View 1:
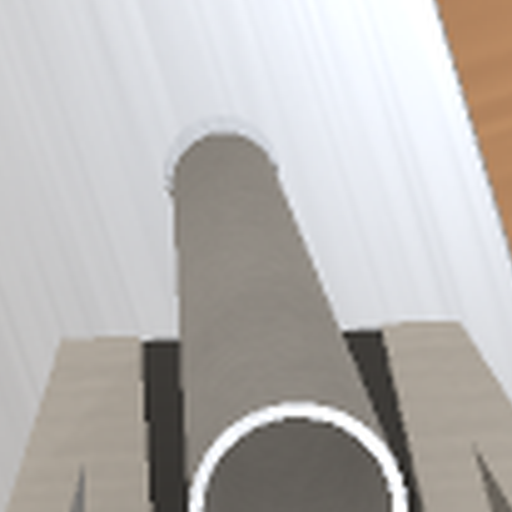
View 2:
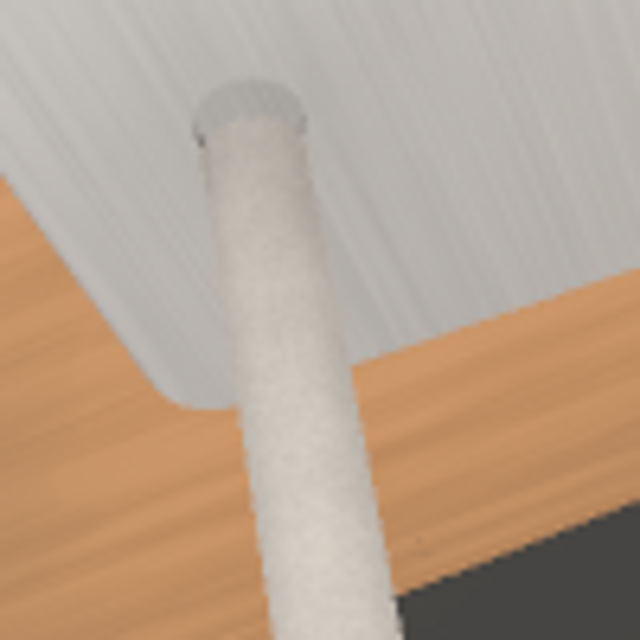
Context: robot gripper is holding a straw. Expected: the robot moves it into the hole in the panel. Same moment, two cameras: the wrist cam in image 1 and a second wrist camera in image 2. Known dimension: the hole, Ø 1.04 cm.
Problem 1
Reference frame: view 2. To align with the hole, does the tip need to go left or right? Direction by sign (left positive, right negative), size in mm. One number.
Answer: 0.0

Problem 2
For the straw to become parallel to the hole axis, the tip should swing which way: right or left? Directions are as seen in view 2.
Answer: right

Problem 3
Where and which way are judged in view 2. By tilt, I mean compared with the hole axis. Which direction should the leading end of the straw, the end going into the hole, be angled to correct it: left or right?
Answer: right

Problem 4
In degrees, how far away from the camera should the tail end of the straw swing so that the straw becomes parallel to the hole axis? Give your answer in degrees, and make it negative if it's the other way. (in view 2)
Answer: -9
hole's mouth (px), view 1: (220,170)
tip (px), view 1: (224,185)
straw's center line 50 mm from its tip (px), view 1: (251,307)
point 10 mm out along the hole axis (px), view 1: (229,205)
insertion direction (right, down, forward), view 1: [-0.04, -0.19, 0.98]
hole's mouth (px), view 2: (249,123)
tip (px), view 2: (253,152)
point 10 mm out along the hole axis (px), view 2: (258,194)
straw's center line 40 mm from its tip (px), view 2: (321,543)
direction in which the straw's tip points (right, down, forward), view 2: [-0.14, -0.84, 0.52]
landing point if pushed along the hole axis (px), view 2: (249,123)
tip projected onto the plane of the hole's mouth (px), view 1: (221,170)

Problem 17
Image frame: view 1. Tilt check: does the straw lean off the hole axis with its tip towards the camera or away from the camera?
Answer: away

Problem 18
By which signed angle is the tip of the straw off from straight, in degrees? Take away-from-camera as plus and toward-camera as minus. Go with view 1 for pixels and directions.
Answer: +9°
